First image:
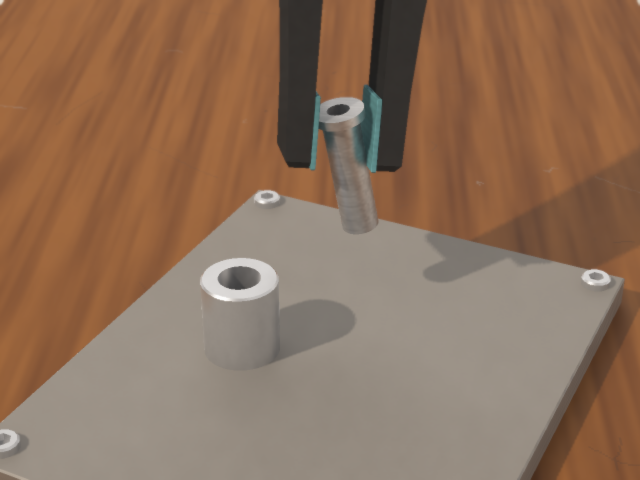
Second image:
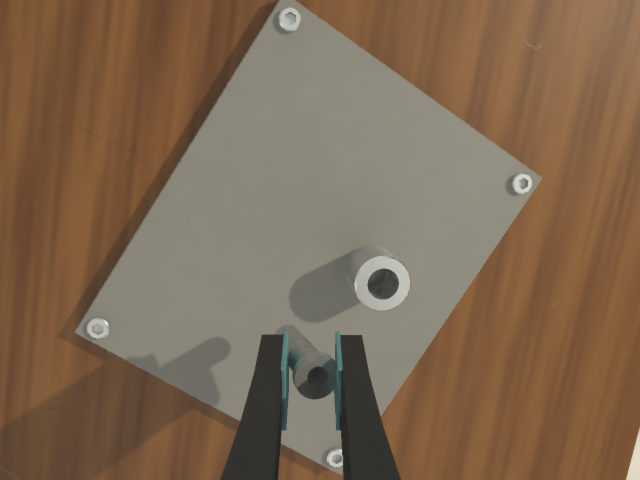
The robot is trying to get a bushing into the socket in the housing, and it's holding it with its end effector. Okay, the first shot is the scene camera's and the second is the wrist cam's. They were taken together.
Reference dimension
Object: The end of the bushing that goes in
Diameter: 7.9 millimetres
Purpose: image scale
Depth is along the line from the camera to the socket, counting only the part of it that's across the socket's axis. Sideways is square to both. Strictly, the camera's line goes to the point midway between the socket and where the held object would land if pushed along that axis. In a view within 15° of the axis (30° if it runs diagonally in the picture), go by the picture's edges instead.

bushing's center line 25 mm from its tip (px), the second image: x=313, y=371
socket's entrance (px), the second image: x=383, y=284
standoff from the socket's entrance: 2.9 mm
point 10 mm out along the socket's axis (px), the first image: x=237, y=236
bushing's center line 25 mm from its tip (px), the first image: x=340, y=123
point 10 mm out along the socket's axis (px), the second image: x=391, y=293
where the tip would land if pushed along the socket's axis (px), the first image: x=360, y=235
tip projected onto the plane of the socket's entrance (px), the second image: x=287, y=334
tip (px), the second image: x=287, y=338

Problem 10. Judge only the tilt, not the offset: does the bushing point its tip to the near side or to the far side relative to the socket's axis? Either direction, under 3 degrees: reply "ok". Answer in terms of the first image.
ok
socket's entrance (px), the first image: x=239, y=277
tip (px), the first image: x=360, y=223

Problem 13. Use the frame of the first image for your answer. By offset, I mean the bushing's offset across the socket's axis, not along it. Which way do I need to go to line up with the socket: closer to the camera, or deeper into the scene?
Closer to the camera.

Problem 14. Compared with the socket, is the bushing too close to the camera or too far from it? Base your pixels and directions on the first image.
Too far
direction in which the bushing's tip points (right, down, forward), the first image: [0.18, 0.82, 0.54]

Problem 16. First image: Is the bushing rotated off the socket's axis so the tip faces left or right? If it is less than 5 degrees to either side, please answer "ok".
right
